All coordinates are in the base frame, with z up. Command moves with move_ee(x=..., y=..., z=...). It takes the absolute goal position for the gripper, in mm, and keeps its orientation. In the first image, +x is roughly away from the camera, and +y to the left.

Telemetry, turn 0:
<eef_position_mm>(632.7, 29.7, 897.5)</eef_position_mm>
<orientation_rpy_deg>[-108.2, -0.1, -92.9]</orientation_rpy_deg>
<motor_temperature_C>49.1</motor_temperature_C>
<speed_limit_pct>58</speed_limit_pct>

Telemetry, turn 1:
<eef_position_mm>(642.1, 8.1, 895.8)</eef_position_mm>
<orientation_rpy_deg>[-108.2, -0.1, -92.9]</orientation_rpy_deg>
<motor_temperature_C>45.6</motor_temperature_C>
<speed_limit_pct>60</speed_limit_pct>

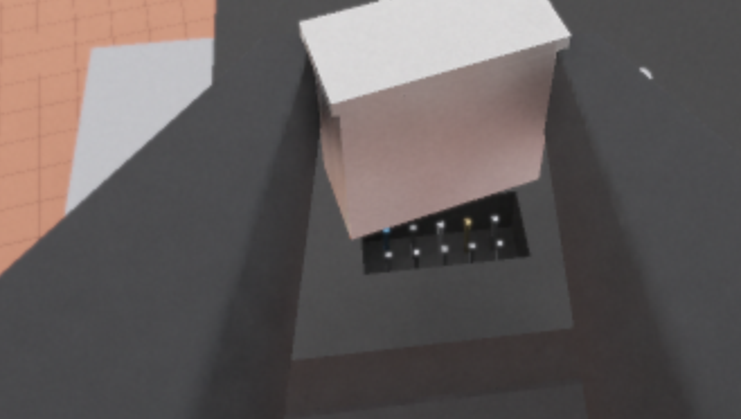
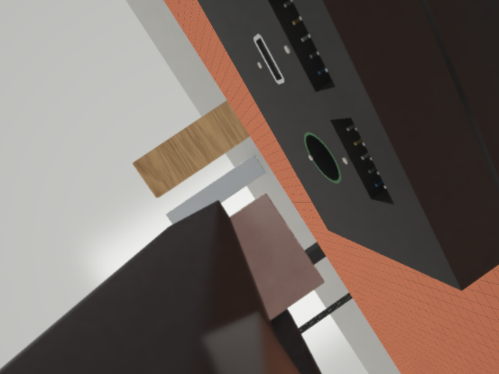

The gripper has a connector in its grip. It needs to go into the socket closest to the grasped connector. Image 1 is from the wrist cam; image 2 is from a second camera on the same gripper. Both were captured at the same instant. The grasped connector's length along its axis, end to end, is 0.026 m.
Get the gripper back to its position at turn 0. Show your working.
Now at (642.1, 8.1, 895.8)
Move by (-9.4, 21.6, 1.7)
x: 642.1 - 9.4 = 632.7
y: 8.1 + 21.6 = 29.7
z: 895.8 + 1.7 = 897.5
=> move_ee(x=632.7, y=29.7, z=897.5)
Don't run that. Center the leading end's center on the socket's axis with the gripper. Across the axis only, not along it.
move_ee(x=649.8, y=5.6, z=895.8)
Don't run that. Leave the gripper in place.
move_ee(x=642.1, y=8.1, z=895.8)
